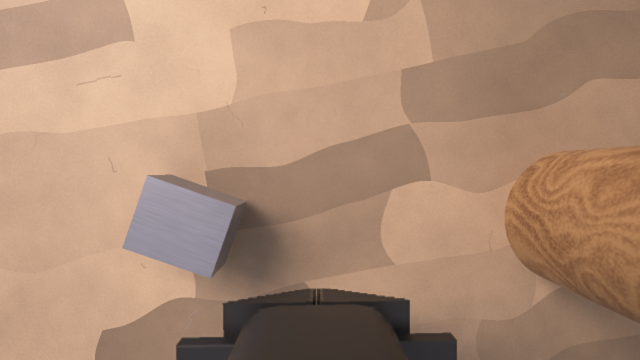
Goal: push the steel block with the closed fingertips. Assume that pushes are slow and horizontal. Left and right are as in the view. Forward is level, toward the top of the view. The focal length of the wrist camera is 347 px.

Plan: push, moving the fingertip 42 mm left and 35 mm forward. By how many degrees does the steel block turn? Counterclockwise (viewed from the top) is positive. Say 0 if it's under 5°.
20
